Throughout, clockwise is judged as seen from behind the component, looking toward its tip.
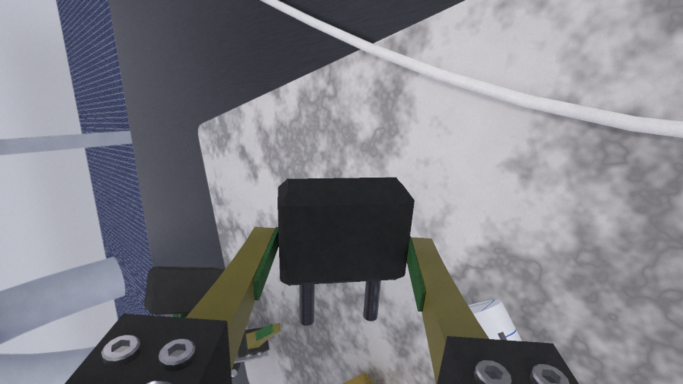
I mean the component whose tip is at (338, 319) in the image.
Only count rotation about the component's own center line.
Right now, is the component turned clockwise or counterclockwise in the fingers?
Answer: counterclockwise
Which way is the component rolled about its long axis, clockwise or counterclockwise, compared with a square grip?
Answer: counterclockwise
